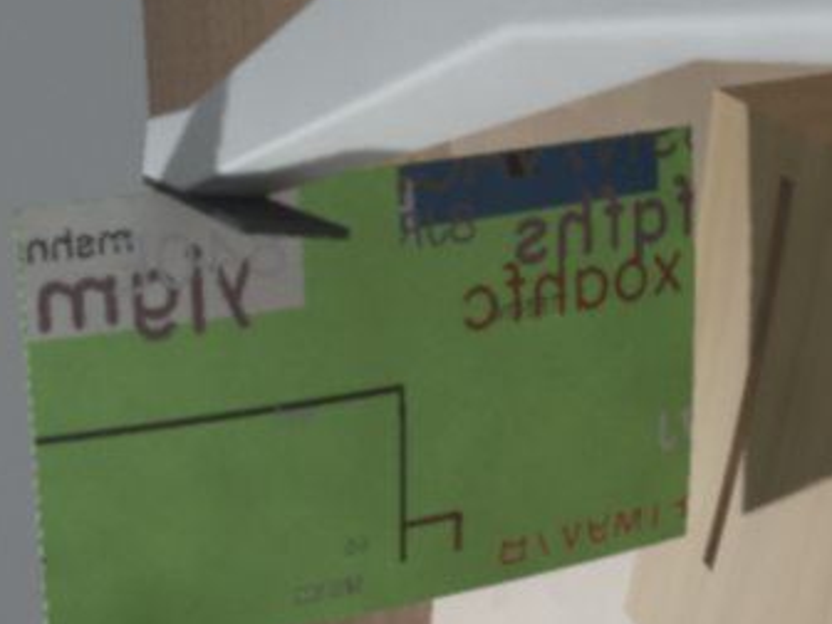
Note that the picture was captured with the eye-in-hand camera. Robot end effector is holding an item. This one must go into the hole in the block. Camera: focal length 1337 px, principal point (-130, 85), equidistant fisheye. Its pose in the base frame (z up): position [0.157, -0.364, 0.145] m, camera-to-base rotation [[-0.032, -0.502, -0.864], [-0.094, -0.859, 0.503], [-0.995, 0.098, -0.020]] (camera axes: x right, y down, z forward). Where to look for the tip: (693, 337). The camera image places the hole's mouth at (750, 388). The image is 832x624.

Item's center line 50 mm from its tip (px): (341, 405)
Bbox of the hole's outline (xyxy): [702, 175, 793, 572]

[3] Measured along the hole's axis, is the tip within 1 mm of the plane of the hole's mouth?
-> No
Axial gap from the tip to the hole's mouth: 4.4 mm
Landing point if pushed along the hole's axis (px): (720, 331)
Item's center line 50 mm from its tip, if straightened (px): (341, 405)

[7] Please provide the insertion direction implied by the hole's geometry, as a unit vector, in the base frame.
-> [0.00, 0.00, -1.00]

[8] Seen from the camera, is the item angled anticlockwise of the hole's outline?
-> Yes

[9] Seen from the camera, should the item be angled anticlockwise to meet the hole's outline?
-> No

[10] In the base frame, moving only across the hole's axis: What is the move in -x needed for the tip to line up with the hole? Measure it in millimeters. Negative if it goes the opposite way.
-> -2.7

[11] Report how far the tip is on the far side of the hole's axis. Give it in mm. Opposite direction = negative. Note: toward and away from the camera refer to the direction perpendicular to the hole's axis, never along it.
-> 4.5

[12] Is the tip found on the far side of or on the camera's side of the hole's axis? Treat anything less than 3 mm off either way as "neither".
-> Far side

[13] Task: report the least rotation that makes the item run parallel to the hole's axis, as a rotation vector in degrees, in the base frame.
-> [0, 0, 0]

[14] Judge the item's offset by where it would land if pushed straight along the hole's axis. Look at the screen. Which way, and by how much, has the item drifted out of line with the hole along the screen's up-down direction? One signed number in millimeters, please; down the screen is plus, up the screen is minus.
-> -8.0 mm

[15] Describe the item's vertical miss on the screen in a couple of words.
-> Too far up

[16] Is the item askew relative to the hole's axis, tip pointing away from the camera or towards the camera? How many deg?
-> 0.0°

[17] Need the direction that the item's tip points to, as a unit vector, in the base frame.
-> [0.00, 0.00, -1.00]
